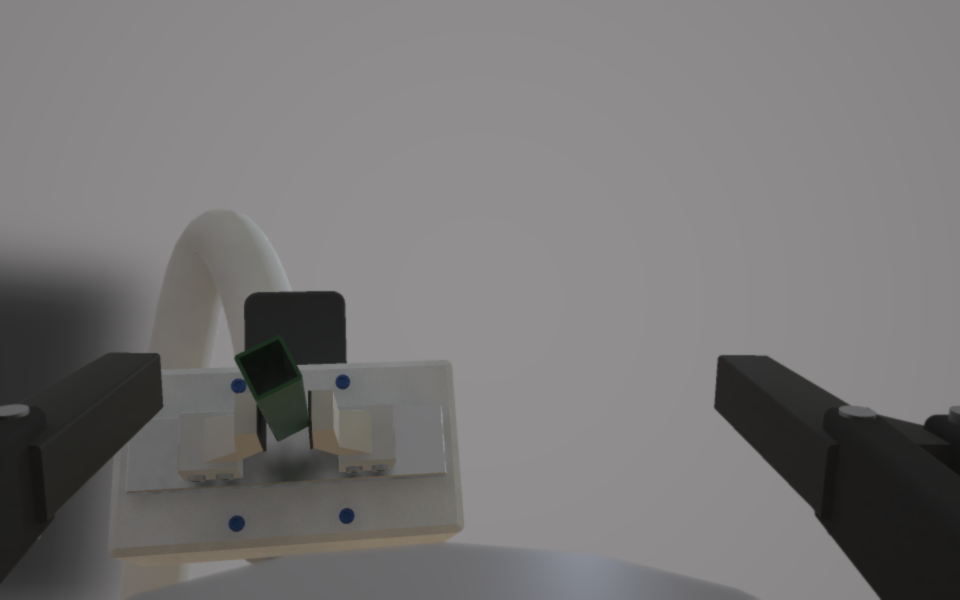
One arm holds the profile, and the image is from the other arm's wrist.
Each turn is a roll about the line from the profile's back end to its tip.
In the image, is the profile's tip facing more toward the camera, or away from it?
toward
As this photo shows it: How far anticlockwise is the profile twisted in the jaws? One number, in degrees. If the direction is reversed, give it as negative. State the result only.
25
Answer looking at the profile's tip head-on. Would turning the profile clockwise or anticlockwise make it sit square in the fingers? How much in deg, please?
25° clockwise
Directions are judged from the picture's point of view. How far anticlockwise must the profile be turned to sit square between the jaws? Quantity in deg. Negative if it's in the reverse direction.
-25
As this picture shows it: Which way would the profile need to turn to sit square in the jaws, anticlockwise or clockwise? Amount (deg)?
25° clockwise
